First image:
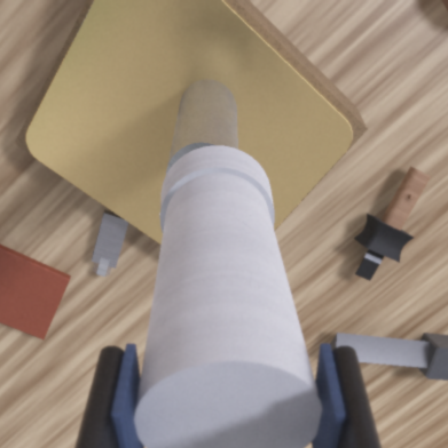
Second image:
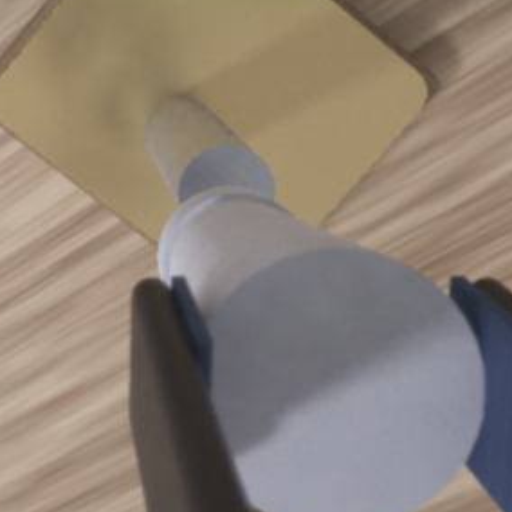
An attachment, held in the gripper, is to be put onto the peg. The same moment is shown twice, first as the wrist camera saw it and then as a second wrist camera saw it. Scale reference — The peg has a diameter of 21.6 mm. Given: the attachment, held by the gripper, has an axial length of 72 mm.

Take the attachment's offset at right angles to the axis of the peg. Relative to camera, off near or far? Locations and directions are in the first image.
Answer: Near
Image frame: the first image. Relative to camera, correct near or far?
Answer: Far
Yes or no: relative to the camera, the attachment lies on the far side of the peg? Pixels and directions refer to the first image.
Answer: No
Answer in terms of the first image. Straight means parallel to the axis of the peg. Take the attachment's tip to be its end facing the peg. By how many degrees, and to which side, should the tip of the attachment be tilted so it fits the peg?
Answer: 3° to the right
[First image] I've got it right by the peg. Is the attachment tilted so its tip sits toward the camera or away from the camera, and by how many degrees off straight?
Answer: Tip toward the camera, 7°
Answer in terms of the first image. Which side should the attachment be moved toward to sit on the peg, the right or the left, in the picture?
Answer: left
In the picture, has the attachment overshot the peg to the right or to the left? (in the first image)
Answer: It has overshot to the right.
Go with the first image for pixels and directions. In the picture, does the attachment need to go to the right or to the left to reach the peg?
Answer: It needs to go to the left.
